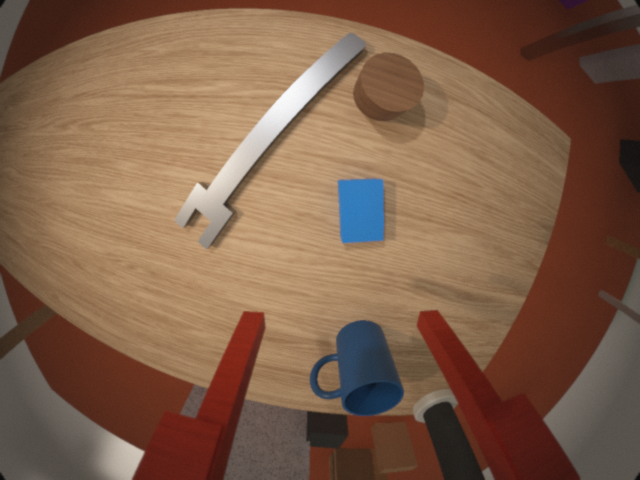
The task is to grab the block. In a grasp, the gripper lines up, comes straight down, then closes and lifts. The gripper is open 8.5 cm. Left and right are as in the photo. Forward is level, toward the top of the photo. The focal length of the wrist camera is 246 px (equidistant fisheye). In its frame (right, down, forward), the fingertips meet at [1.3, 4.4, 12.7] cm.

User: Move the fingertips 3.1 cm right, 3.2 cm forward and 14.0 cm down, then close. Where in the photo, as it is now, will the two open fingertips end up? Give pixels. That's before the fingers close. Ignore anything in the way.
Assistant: [320, 212] and [399, 214]

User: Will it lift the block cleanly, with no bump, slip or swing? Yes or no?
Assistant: Yes

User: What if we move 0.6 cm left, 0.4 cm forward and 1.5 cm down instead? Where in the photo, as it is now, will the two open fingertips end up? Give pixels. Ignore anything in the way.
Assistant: [259, 298] and [400, 299]

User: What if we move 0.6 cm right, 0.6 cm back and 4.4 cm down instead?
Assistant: [285, 290] and [403, 290]
